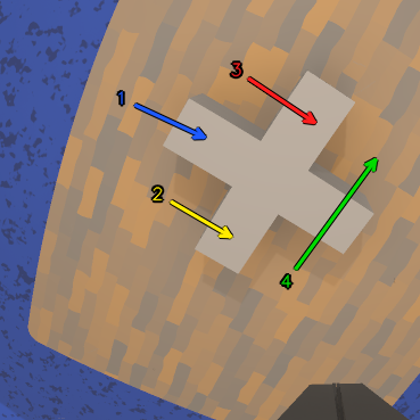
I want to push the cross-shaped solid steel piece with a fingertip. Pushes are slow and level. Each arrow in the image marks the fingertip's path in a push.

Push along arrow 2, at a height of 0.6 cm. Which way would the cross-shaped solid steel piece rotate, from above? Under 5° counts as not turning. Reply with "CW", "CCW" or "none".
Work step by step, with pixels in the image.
The push goes from (171, 202) to (230, 236).
In the image, it goes mostly right.
The center of mass is at (271, 170). Projected to the push's height, it's at (272, 166).
The push's line passes below the center of mass.
Pushing right, below the center of mass, turns it counterclockwise.
Answer: CCW
